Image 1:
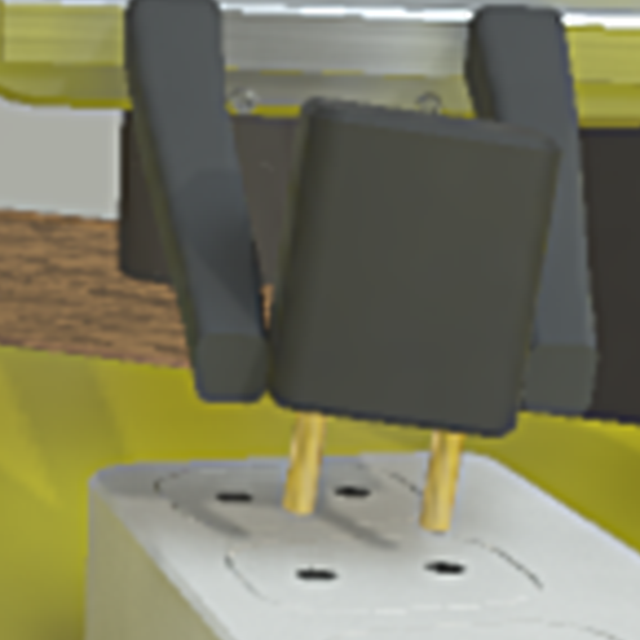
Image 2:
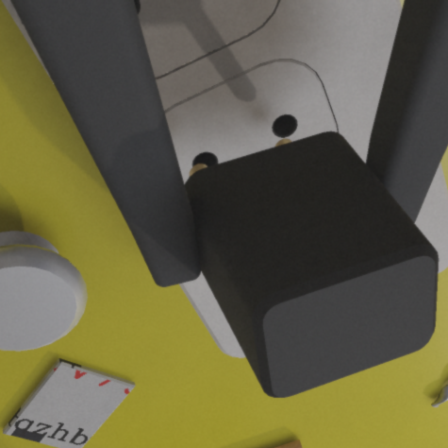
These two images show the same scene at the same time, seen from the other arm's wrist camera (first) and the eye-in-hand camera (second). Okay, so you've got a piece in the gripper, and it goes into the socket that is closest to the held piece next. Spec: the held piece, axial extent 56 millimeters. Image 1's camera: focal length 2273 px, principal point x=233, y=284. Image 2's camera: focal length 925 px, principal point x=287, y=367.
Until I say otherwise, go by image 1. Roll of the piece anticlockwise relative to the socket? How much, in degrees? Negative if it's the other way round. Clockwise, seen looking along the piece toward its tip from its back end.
-15

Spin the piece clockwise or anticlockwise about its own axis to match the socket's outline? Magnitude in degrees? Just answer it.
Anticlockwise, 15 degrees

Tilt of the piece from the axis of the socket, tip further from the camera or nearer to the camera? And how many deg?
Nearer, 3 degrees

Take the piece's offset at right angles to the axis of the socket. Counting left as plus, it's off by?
2.5 mm

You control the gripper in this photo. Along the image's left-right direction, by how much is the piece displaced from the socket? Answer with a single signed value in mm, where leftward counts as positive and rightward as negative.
+2.5 mm

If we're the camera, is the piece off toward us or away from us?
away from us

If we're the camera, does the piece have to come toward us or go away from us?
toward us
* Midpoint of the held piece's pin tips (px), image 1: x=365, y=520
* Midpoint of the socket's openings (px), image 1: x=381, y=571
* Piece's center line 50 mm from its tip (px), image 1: x=422, y=164
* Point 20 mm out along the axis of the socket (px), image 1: x=388, y=431
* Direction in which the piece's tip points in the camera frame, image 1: [-0.14, 0.98, 0.14]
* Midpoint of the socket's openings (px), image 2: x=244, y=144
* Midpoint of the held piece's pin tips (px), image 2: x=241, y=159
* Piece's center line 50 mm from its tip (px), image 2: x=337, y=306
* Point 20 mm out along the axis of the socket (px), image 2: x=268, y=199
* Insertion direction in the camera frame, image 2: [-0.27, -0.71, 0.65]
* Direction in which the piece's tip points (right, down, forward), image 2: [-0.37, -0.66, 0.65]
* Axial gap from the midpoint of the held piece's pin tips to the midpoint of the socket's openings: 6.8 mm
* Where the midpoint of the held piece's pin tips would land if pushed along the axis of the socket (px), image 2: x=233, y=140
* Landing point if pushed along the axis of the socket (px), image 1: x=363, y=567

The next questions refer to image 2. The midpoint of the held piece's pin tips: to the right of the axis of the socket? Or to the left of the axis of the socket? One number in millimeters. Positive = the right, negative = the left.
-1.9

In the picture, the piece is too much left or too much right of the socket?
Too much left

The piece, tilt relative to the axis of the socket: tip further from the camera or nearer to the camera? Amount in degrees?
0 degrees
